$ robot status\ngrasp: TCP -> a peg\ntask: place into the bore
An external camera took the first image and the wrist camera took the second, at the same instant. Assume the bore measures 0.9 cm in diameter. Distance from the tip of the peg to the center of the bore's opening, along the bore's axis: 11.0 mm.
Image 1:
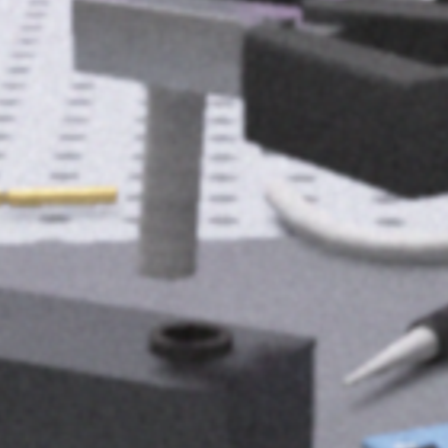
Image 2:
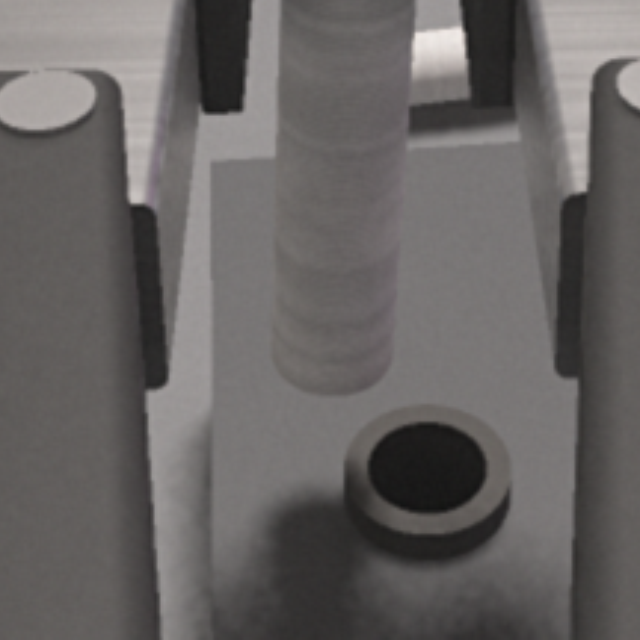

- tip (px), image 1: (165, 273)
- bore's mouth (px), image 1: (190, 333)
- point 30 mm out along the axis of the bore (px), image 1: (191, 134)
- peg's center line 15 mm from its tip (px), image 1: (172, 171)
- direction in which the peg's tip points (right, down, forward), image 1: [-0.07, 0.96, 0.28]
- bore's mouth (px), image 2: (427, 466)
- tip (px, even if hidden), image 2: (331, 354)
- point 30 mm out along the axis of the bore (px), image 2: (428, 137)
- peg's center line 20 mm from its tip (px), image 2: (341, 134)
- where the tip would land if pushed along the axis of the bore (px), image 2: (334, 467)
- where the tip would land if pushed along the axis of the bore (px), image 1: (165, 345)

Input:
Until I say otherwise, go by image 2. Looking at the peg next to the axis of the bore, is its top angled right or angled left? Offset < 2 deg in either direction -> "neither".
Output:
right

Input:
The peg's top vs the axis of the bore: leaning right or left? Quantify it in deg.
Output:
3.1 deg right

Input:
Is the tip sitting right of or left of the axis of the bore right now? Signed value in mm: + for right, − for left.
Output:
-6.9

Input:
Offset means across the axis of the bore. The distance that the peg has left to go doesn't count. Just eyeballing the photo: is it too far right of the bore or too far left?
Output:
It's too far left.

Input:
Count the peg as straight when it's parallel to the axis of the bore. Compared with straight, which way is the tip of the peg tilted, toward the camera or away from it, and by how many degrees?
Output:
Away from the camera, 2.2°

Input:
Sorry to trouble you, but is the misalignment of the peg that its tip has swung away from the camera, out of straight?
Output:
Yes

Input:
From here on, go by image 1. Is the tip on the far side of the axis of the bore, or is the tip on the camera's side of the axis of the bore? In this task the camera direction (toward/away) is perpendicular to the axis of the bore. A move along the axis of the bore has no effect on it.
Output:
camera's side

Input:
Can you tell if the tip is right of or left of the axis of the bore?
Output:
left

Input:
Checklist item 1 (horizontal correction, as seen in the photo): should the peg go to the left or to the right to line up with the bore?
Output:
Right
